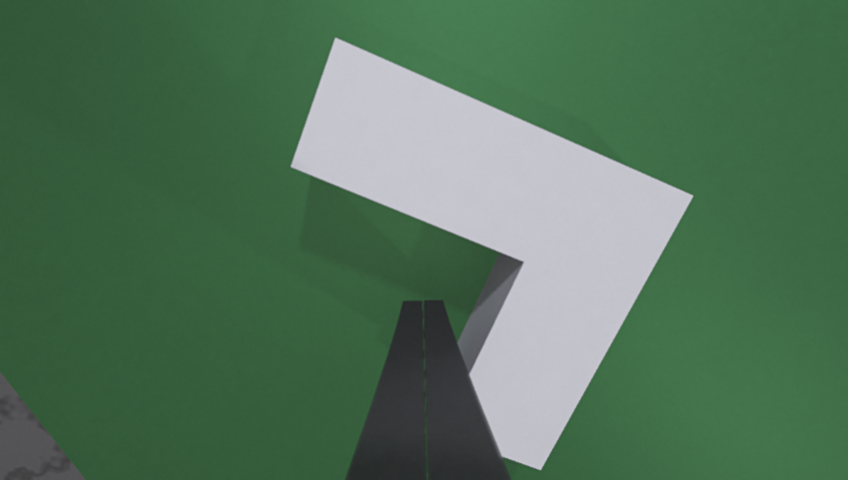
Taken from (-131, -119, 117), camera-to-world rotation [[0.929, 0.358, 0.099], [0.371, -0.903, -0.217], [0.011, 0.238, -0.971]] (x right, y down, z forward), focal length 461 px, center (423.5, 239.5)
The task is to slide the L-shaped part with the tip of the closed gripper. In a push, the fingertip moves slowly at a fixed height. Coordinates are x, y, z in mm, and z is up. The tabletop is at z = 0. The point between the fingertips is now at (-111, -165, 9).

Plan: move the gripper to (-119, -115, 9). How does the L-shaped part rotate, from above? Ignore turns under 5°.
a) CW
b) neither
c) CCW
a
